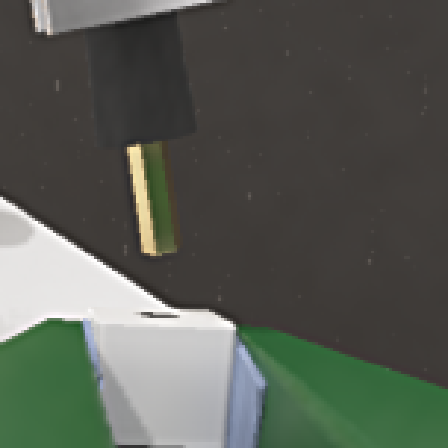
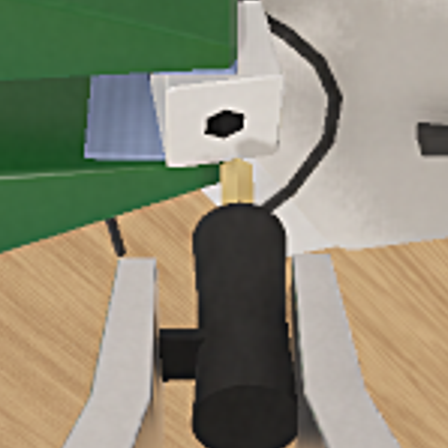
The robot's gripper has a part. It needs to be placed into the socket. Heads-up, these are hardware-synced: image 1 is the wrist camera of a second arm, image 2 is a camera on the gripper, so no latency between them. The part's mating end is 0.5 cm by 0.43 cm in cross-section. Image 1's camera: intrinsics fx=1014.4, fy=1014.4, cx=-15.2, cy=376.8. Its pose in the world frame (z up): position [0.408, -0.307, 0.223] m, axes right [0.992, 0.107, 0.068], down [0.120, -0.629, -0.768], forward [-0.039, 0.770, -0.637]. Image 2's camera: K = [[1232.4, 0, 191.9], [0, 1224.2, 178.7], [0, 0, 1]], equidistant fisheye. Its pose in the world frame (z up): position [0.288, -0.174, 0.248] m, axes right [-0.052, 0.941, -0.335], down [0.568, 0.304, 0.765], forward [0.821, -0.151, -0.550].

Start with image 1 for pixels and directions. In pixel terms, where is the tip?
(162,249)
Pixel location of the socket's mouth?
(158,315)
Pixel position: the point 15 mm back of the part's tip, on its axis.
(146,132)
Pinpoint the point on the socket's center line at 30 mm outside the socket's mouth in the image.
(174,76)
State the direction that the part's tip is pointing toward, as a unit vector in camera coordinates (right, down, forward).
[0.20, 0.92, 0.33]
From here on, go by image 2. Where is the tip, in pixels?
(236,171)
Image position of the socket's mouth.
(224,124)
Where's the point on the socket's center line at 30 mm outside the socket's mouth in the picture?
(269,302)
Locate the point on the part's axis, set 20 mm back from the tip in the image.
(240,270)
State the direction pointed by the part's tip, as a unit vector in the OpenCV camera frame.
[0.00, -0.62, 0.79]
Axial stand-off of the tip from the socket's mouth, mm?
8.5 mm
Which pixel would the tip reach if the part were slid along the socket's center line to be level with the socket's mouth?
(224,124)
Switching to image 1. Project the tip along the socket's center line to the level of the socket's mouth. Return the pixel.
(158,315)
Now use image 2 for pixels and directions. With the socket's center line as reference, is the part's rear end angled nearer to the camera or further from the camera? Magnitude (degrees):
15 deg nearer
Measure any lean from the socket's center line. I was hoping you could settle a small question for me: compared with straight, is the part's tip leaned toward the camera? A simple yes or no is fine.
No
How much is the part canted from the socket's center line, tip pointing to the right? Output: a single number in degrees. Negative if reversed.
+7
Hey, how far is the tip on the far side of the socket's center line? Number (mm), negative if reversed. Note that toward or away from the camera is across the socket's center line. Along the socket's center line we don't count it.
0.0
